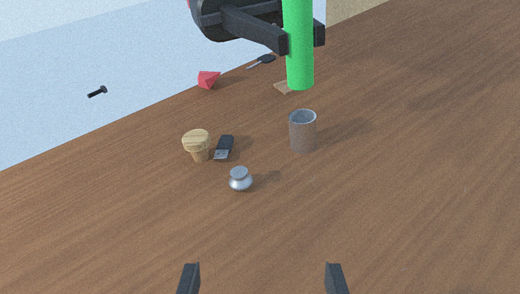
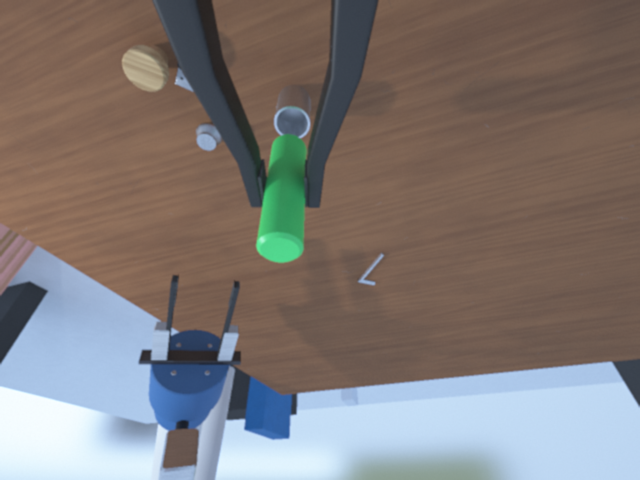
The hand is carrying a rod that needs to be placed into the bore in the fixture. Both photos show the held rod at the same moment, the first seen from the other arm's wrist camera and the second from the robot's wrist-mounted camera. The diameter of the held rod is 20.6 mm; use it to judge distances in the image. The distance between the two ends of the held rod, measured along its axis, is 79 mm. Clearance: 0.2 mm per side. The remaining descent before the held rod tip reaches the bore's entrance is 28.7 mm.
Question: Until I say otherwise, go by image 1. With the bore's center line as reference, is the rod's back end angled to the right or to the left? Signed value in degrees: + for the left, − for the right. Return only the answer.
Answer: 0
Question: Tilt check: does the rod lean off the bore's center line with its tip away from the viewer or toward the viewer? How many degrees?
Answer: 0°
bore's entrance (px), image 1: [302, 116]
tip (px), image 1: [300, 85]
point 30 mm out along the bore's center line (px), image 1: [300, 84]
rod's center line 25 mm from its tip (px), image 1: [299, 55]
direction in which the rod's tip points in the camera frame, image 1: [0.11, 0.80, 0.59]
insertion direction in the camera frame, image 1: [0.11, 0.80, 0.59]
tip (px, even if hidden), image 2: [289, 148]
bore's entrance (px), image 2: [292, 123]
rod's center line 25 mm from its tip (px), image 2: [286, 173]
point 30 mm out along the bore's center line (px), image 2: [289, 149]
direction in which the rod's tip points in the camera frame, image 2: [-0.01, -0.76, 0.65]
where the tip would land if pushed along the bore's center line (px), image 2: [291, 123]
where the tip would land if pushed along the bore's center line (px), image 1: [302, 116]
